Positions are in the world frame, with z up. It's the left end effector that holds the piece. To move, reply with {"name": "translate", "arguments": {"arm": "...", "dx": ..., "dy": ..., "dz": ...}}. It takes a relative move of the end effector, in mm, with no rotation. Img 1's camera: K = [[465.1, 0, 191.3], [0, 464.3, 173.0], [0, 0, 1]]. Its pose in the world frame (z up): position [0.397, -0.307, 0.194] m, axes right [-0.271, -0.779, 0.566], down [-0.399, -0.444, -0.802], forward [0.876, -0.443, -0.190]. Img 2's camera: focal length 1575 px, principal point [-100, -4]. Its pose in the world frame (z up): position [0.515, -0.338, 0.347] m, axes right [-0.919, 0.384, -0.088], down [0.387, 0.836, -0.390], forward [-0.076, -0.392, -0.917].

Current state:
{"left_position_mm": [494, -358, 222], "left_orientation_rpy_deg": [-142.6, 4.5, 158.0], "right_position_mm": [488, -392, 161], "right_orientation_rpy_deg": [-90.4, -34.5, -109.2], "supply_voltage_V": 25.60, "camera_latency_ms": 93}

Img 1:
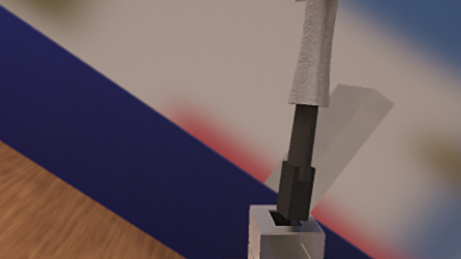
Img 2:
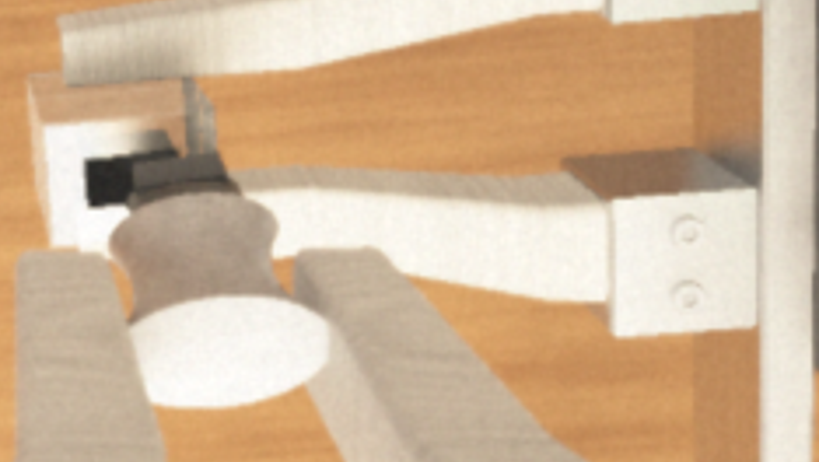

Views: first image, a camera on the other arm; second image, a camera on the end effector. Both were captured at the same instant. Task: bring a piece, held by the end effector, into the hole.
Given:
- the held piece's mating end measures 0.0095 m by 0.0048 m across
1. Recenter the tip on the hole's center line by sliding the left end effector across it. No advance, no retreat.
{"name": "translate", "arguments": {"arm": "left", "dx": 5, "dy": -1, "dz": 0}}
